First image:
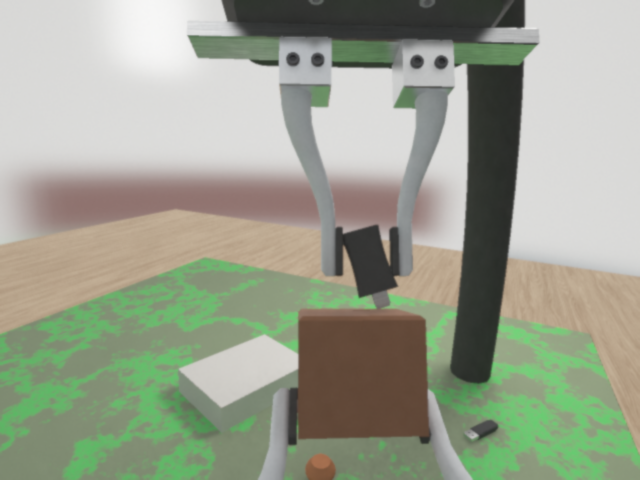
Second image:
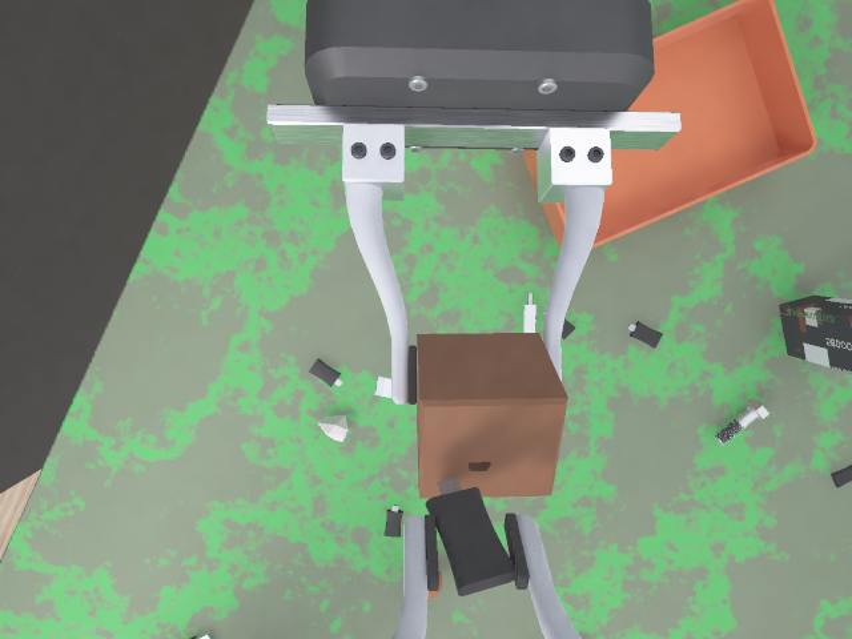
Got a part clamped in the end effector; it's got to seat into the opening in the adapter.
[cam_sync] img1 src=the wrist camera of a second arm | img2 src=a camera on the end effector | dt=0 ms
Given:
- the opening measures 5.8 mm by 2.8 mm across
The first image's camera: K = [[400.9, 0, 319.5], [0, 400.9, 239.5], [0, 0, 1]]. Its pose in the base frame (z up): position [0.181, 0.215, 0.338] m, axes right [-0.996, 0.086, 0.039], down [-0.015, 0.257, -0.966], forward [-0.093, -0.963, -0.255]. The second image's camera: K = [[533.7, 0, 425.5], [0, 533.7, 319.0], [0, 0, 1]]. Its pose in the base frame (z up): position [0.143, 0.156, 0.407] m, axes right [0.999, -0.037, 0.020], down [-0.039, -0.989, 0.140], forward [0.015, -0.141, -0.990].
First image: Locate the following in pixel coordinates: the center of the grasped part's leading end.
(383, 307)
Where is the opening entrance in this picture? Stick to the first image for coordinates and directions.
(360, 310)
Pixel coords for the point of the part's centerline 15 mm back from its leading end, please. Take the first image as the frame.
(369, 262)
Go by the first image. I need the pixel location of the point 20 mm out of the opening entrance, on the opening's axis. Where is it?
(360, 246)
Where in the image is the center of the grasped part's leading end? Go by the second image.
(445, 481)
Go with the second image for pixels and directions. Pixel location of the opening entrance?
(478, 466)
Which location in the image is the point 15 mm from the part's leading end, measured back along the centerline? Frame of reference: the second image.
(468, 535)
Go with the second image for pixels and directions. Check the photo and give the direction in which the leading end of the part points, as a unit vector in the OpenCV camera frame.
[-0.30, -0.56, 0.77]
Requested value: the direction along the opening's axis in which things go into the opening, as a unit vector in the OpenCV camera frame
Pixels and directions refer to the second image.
[-0.04, -0.48, 0.88]
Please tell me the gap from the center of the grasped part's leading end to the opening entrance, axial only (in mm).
0.6
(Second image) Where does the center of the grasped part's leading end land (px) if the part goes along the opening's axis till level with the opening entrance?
(445, 479)
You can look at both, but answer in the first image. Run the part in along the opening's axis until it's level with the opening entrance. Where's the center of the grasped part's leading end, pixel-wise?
(383, 309)
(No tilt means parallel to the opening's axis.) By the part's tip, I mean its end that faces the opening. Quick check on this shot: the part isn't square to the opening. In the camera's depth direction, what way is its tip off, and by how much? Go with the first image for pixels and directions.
Toward the camera, 4°
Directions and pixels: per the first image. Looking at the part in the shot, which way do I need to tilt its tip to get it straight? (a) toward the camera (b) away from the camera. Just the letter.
b
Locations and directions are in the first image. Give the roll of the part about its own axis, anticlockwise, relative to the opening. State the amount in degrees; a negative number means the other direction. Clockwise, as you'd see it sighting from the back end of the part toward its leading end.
-1
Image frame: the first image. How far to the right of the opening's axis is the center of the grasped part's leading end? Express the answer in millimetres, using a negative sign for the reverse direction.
7.0
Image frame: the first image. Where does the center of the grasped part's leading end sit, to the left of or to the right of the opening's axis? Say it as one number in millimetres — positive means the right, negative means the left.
7.0
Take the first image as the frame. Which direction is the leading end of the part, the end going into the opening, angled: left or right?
right
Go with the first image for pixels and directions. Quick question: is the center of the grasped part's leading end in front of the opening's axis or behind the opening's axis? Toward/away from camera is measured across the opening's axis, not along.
behind
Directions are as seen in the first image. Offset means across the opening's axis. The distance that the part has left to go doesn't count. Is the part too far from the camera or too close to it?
Too far from the camera, by 5.2 mm.
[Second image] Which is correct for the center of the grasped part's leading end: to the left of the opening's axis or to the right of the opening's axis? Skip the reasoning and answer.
left
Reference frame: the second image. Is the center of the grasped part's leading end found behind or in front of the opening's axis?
behind
